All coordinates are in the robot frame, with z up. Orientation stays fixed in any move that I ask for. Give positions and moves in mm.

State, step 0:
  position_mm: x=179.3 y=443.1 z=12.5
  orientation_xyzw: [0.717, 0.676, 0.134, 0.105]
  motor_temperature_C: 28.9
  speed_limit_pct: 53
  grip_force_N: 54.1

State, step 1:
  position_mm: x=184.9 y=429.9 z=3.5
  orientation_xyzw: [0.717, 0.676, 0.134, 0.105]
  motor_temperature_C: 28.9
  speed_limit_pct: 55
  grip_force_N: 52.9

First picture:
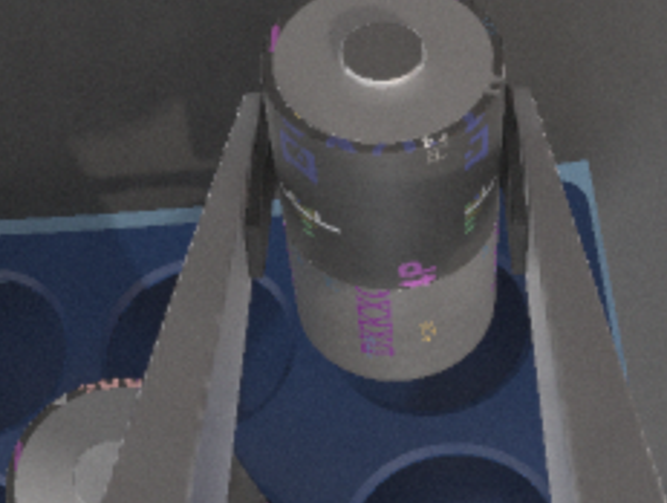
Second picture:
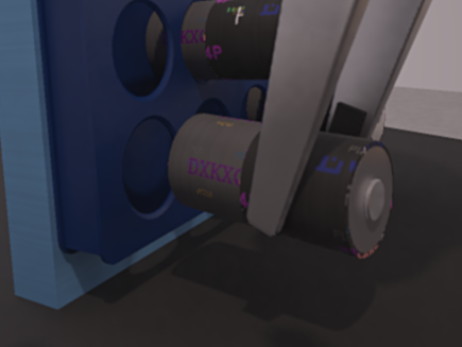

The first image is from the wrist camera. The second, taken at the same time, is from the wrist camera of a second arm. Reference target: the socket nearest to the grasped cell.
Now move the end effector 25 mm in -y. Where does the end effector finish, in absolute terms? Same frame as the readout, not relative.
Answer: x=184.9 y=404.9 z=3.5
